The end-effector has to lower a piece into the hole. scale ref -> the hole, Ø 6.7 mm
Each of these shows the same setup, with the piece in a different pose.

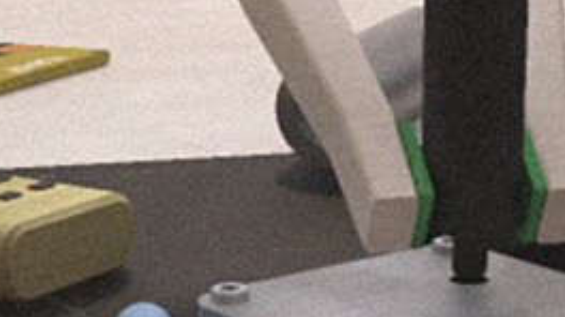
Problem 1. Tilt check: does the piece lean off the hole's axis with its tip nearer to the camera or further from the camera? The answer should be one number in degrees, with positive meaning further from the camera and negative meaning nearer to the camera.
0

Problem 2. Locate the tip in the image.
(469, 276)

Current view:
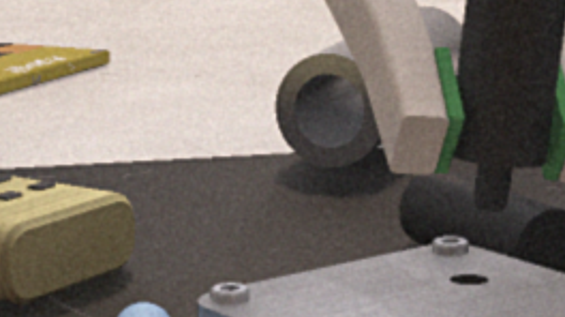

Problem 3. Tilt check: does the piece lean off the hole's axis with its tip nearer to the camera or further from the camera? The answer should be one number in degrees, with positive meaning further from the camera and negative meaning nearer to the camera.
-2

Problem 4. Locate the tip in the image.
(489, 208)

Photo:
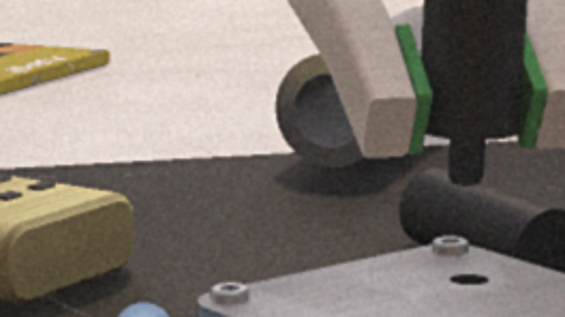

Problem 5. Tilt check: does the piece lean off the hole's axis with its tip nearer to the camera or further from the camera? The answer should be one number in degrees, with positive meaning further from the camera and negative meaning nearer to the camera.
0

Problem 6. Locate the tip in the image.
(465, 182)

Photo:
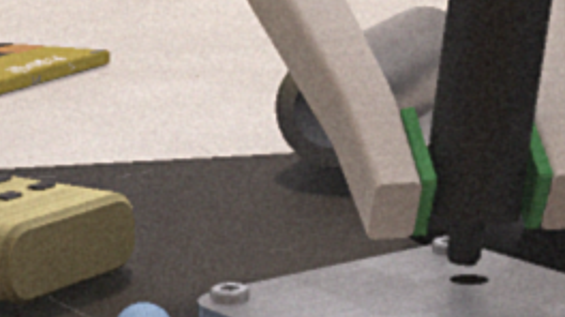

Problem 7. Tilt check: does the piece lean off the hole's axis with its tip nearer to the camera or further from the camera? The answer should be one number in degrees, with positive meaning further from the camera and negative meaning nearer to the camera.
-2

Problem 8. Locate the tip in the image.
(462, 262)

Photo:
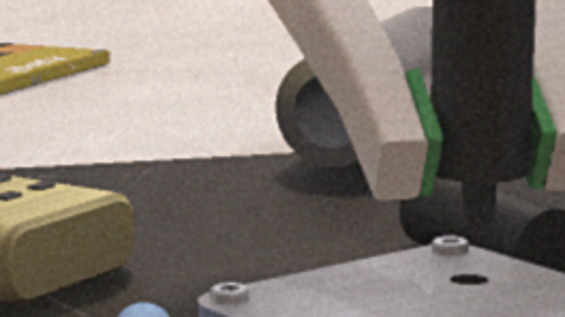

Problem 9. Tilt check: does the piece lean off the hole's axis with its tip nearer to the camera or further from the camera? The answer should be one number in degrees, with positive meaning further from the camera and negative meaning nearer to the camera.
0

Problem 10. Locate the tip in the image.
(477, 223)

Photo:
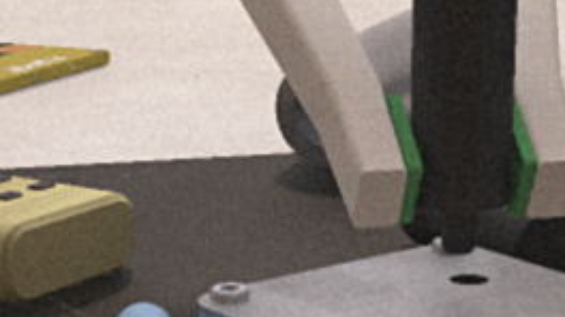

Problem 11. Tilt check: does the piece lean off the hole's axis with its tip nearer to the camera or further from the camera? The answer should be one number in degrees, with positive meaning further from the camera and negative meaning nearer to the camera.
0

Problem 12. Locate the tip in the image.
(458, 251)

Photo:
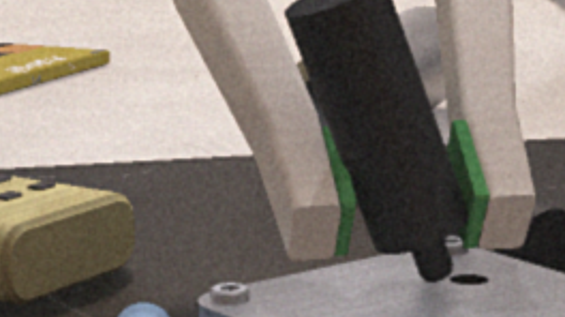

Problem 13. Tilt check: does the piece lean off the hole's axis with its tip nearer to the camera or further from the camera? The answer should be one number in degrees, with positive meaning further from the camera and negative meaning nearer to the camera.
+8

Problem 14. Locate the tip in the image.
(438, 275)

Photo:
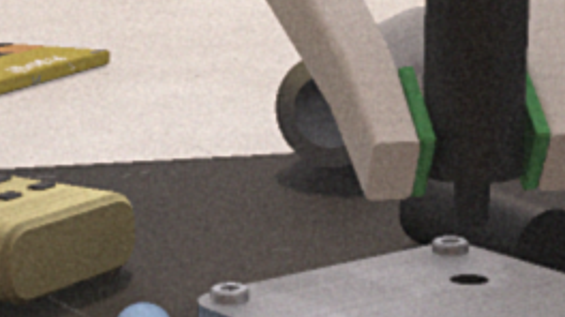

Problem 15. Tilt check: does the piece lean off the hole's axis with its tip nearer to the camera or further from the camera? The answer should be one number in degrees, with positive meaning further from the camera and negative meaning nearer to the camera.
0

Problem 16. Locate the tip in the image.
(470, 224)
